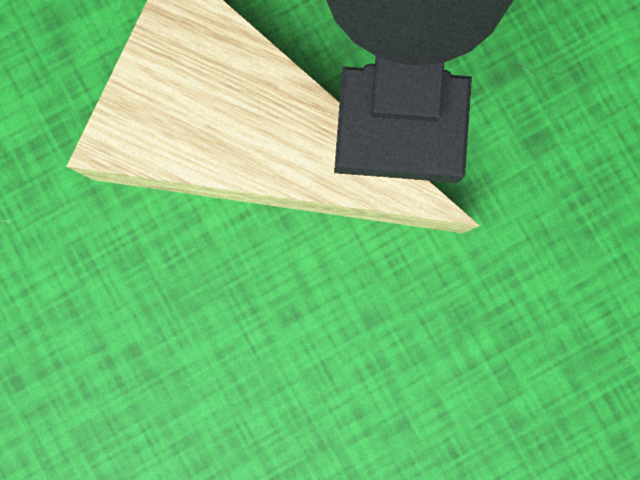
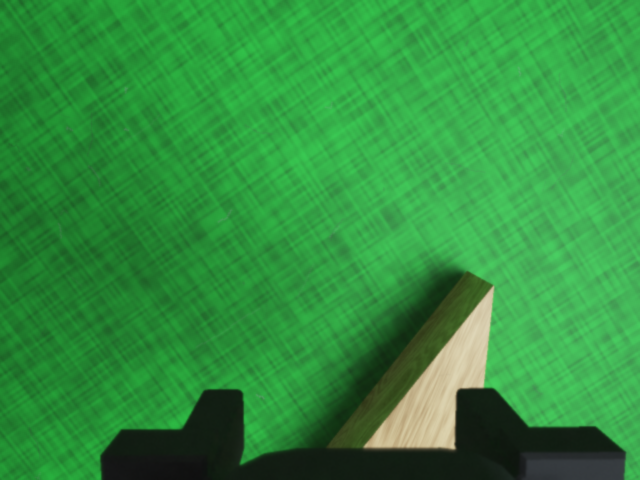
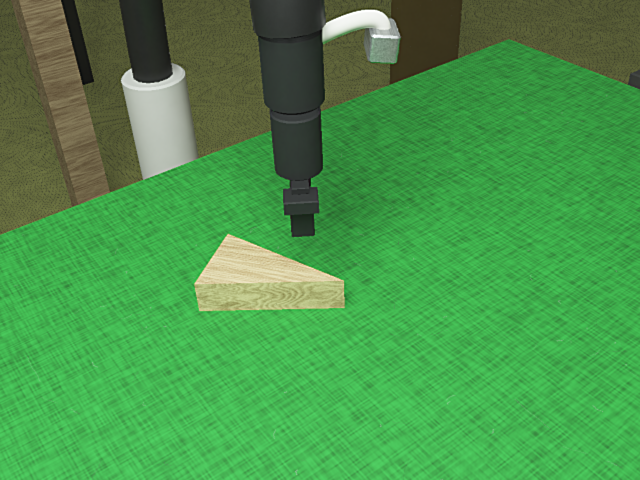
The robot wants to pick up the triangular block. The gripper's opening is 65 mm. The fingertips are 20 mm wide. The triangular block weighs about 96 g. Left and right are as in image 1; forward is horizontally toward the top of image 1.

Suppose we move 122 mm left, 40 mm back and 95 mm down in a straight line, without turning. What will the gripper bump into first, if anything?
The triangular block
